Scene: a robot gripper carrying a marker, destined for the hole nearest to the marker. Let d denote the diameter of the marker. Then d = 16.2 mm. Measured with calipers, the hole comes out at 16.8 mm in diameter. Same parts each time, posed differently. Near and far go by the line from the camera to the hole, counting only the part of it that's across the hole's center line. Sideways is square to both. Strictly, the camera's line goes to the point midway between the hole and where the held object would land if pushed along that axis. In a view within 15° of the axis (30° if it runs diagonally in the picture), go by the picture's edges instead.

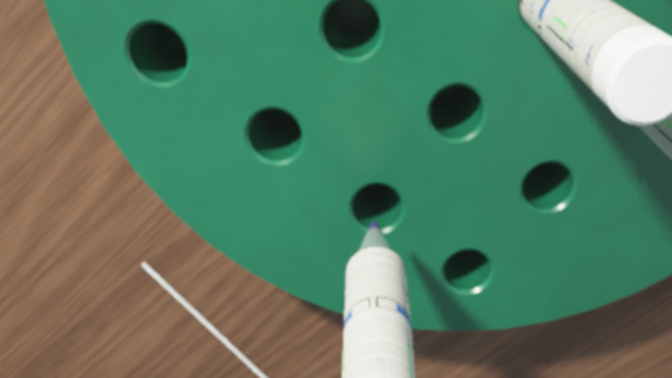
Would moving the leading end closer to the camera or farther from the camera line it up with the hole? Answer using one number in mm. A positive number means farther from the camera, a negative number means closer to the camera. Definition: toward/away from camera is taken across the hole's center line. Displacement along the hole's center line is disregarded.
3.0
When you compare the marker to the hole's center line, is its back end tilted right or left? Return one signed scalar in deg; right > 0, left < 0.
0
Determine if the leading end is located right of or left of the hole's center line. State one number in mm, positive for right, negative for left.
-1.1
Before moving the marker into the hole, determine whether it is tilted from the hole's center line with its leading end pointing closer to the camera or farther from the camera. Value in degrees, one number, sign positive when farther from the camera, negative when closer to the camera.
0
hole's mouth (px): (377, 208)

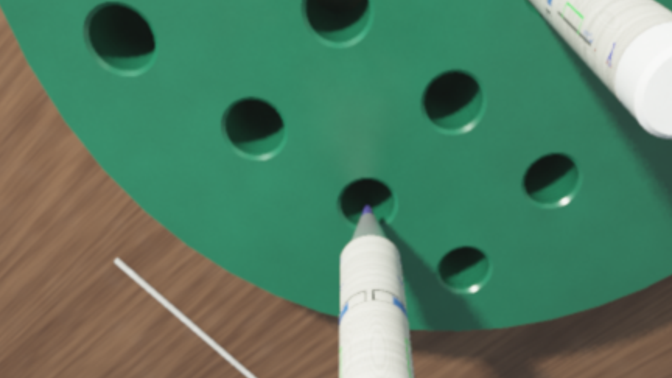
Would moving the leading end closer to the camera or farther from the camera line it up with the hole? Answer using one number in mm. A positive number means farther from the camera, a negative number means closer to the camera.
0.1
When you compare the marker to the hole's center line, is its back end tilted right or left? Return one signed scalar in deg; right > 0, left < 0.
0
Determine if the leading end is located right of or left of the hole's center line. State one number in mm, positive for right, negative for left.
0.0
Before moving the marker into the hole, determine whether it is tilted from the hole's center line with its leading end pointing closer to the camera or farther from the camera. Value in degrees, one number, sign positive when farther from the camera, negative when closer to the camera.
0
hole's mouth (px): (367, 205)

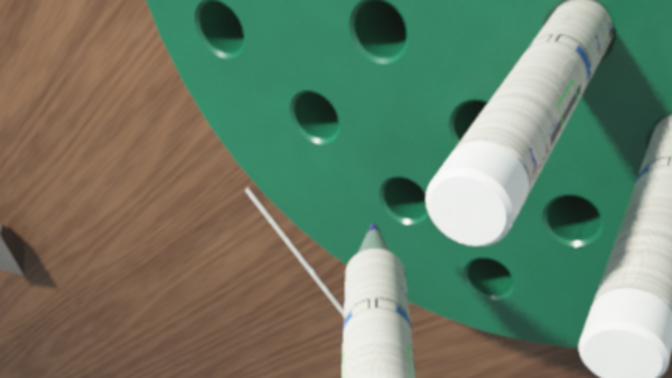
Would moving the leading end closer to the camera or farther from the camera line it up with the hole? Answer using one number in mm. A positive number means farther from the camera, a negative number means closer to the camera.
5.9
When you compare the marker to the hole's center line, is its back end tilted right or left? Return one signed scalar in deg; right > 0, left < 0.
17
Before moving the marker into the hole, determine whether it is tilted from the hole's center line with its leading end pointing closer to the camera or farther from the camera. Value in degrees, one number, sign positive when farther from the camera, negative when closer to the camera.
23
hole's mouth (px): (404, 200)

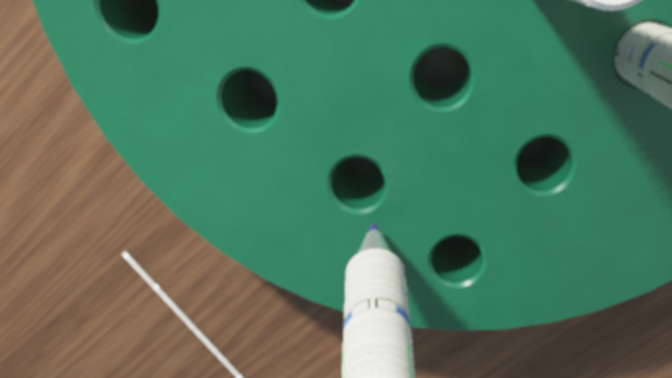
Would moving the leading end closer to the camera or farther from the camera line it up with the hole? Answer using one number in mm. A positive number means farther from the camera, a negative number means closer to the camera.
-10.2
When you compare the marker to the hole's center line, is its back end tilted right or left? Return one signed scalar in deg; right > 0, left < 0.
6
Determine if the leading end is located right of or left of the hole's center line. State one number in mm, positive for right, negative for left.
7.8
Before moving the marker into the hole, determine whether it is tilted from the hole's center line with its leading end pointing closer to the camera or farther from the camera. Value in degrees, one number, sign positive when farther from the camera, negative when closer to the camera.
-5
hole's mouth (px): (357, 184)

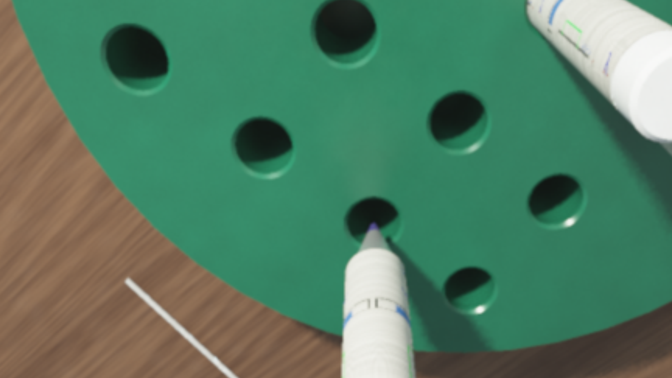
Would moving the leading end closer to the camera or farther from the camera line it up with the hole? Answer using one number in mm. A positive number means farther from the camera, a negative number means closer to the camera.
0.0
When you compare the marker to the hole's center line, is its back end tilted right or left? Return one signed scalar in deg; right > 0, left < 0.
0
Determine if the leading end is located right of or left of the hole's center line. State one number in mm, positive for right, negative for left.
0.0
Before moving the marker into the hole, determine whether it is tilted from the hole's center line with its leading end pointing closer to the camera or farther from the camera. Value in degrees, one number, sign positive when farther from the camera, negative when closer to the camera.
0
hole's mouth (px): (373, 224)

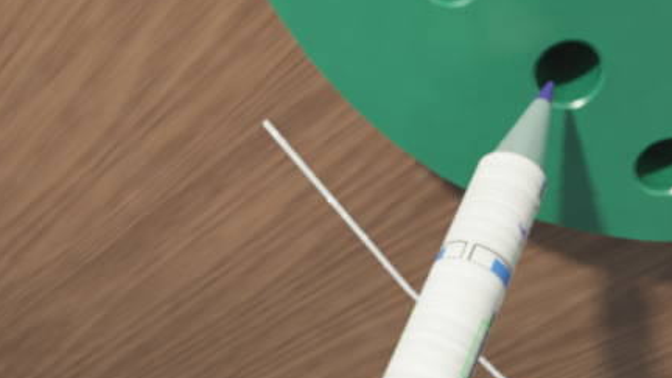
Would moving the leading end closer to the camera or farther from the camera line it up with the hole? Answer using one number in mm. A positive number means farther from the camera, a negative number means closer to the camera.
2.9
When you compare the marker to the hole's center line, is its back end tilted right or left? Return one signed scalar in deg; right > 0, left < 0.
-21
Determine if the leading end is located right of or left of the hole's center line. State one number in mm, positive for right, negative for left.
-4.5
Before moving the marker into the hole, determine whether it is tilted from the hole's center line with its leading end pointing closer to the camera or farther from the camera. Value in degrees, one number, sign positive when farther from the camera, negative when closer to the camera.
-15
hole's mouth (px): (568, 75)

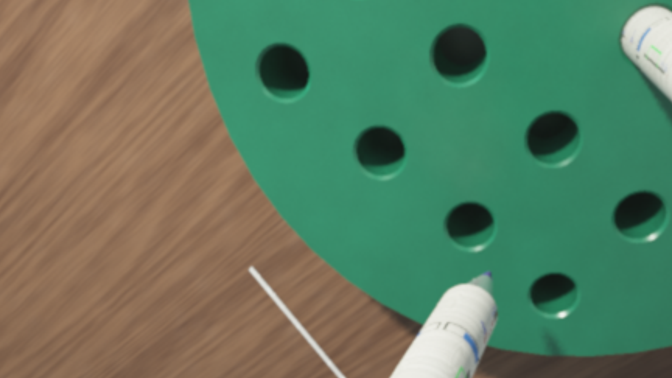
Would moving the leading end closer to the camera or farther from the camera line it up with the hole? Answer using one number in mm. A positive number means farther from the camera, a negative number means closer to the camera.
-3.5
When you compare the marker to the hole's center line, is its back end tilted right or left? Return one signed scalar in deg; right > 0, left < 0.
-11
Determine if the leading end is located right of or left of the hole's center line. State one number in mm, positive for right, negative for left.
6.8
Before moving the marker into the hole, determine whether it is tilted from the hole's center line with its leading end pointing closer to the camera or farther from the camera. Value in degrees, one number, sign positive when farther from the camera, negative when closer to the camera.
5
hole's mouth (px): (470, 226)
